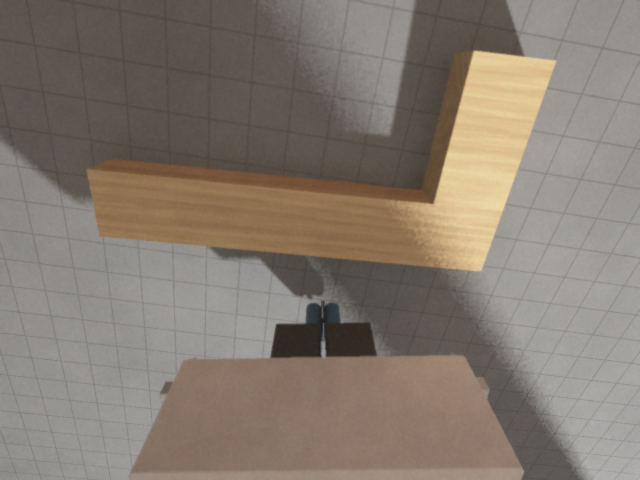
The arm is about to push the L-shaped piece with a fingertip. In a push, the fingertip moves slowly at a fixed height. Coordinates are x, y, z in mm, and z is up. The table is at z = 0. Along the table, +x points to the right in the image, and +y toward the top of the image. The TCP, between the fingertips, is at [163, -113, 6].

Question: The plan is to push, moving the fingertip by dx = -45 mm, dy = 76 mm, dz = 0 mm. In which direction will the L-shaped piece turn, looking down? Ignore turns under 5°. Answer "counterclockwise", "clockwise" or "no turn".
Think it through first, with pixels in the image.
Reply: The push goes from [322, 310] to [202, 144].
In the image, it goes mostly up.
The center of mass is at [340, 197].
The push's line passes left of the center of mass.
Pushing up, left of the center of mass, turns it clockwise.
Answer: clockwise

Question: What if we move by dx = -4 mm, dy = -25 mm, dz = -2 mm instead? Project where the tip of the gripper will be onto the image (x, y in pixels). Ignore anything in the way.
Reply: [315, 347]

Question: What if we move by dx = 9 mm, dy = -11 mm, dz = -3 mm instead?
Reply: [340, 325]

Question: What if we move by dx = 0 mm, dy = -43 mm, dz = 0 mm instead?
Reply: [322, 377]
